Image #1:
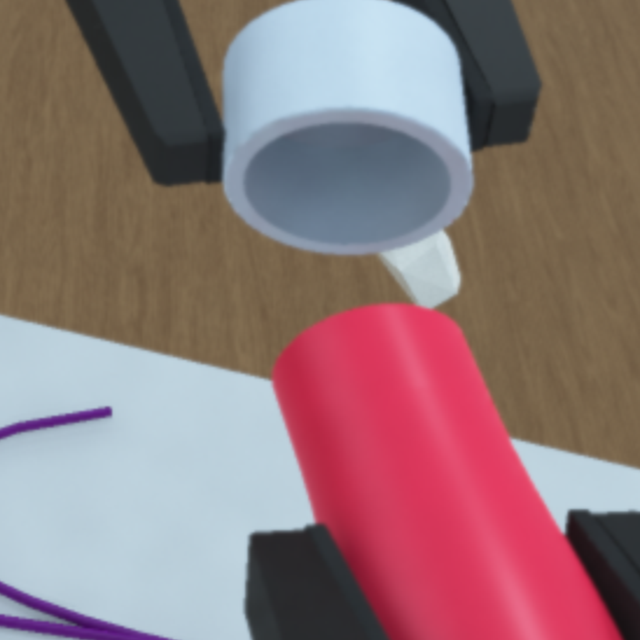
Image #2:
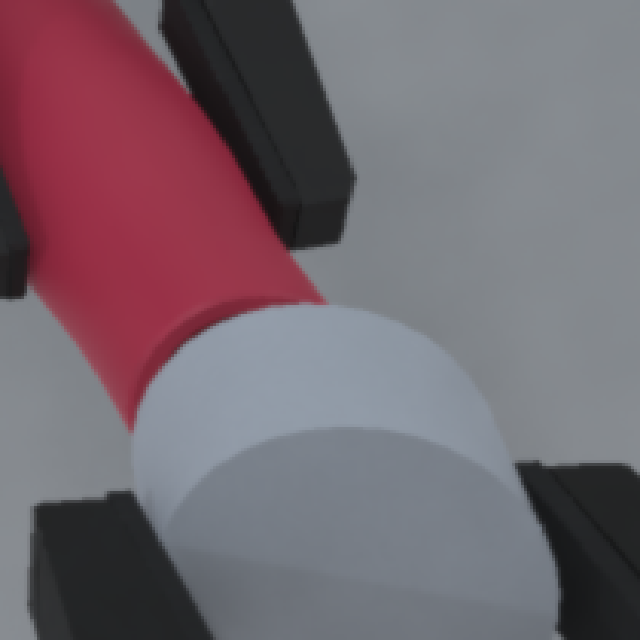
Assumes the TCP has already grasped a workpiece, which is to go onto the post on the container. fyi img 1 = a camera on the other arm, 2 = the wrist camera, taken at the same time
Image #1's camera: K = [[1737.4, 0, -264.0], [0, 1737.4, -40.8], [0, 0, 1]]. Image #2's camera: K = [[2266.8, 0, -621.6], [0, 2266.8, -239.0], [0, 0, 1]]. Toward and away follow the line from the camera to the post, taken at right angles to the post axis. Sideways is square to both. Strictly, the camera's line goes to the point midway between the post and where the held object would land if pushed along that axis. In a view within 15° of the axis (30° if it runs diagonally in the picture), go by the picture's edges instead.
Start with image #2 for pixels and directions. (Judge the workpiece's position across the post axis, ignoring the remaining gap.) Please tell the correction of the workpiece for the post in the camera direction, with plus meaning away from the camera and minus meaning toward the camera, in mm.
+8 mm

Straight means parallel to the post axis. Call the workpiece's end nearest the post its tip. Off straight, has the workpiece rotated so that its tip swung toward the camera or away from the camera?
Away from the camera

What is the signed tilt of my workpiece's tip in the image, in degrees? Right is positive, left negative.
11°
